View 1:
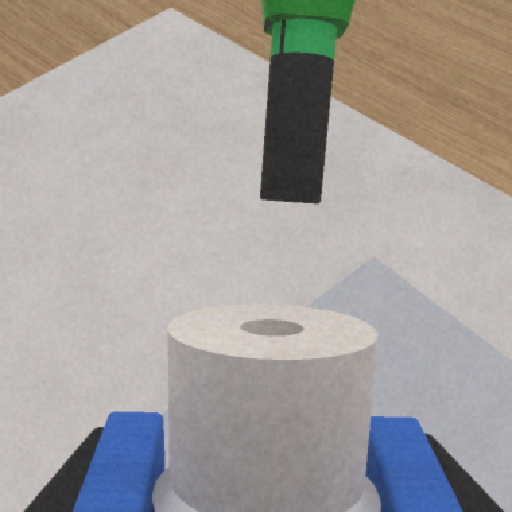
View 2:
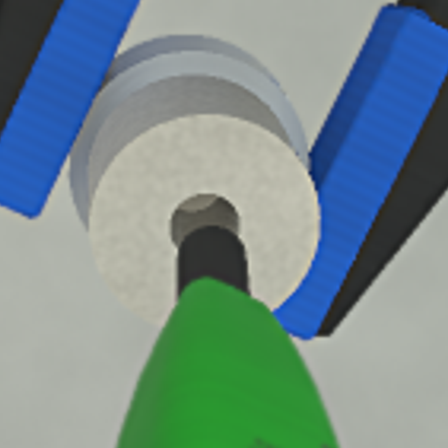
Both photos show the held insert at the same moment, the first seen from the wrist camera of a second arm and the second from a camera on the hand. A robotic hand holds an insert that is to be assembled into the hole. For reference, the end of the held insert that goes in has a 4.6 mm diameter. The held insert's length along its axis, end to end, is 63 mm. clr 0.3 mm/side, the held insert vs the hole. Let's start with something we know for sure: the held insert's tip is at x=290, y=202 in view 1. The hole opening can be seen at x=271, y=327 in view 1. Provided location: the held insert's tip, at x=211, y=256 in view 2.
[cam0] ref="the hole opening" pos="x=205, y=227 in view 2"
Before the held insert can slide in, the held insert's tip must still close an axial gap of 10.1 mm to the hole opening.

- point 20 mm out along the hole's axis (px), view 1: x=281, y=62
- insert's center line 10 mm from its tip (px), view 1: x=302, y=61
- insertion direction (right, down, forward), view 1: [-0.02, 0.96, 0.28]
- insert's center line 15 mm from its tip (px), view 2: x=215, y=353
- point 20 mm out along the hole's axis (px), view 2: x=233, y=330
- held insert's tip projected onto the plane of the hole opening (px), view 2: x=199, y=210
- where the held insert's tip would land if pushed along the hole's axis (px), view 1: x=284, y=330

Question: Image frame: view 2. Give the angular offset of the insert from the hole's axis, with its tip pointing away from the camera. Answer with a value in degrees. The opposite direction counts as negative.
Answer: -1

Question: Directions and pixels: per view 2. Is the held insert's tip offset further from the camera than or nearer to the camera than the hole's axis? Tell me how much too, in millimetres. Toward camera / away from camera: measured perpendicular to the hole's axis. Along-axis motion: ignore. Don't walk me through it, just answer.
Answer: nearer, 1 mm

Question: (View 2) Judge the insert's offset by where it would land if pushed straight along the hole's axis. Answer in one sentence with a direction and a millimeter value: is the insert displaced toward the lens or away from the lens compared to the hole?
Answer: It is displaced 1 mm toward the lens.

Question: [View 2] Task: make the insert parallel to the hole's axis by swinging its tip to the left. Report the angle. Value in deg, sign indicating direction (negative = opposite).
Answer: 5
